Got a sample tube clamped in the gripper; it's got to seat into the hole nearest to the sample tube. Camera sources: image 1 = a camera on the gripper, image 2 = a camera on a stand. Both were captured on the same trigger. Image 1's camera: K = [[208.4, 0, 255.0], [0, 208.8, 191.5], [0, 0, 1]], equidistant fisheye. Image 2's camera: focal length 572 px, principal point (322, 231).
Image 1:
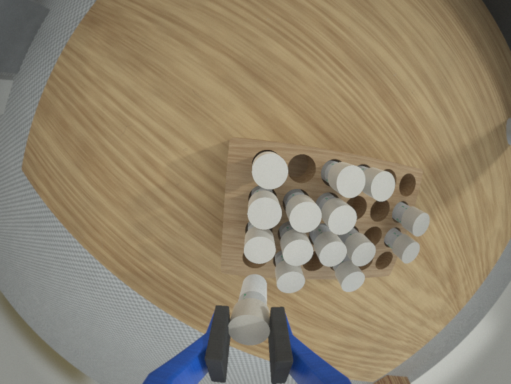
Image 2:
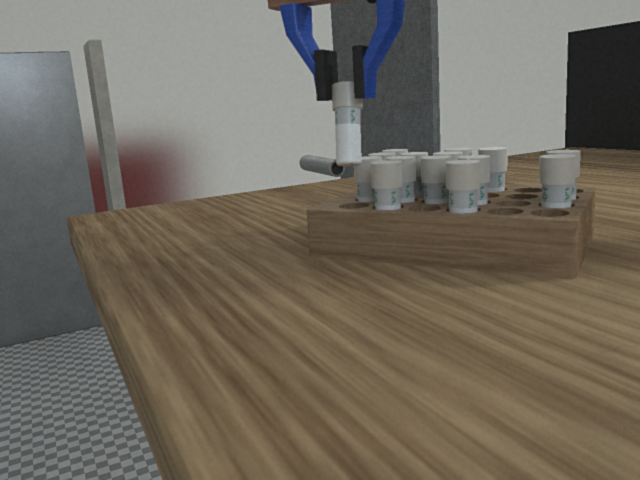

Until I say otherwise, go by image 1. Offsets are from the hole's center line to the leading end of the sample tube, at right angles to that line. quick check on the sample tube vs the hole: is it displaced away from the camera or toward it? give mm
away from the camera, 3.7 mm

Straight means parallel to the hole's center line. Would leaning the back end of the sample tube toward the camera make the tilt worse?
Yes

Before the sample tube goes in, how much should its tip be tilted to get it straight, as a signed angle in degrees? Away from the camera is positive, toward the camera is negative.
-14°

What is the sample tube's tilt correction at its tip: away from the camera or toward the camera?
The tip needs 14° toward the camera.

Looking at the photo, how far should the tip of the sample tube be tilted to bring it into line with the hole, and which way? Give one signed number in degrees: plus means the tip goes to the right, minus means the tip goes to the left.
-3°
